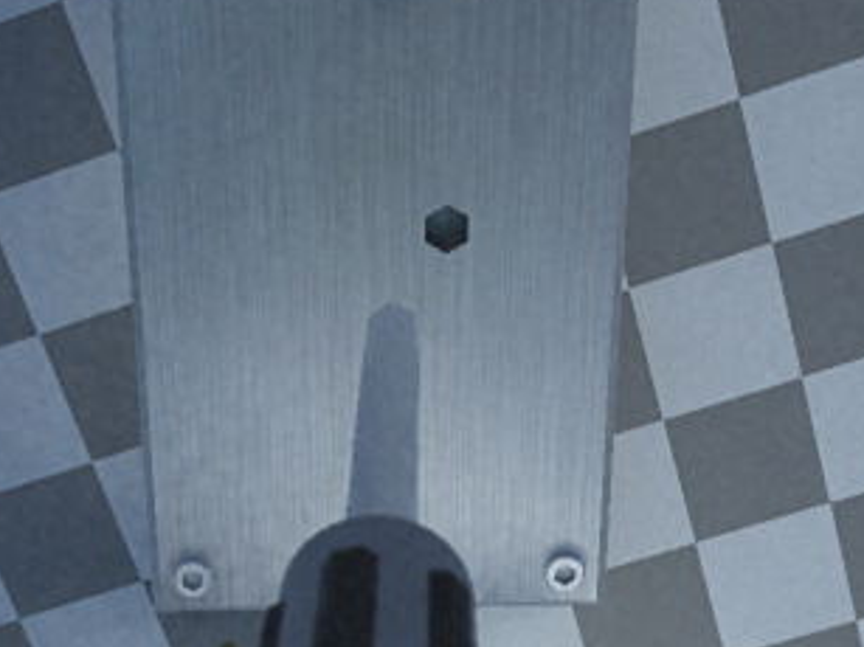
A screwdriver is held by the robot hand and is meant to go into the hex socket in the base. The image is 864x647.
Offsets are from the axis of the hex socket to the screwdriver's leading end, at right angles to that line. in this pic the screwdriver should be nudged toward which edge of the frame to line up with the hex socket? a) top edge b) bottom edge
a

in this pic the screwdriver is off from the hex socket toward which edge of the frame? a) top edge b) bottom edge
b

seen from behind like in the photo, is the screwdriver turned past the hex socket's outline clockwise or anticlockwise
anticlockwise

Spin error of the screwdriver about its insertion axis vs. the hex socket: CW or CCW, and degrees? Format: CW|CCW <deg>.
CCW 5

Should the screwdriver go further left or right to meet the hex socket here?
right

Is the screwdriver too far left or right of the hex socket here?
left

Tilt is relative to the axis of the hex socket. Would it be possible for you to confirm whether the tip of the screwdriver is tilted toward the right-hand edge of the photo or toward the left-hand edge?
It is tilted toward the right-hand edge.

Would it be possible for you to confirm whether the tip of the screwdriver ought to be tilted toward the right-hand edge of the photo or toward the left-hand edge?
It ought to be tilted toward the left-hand edge.
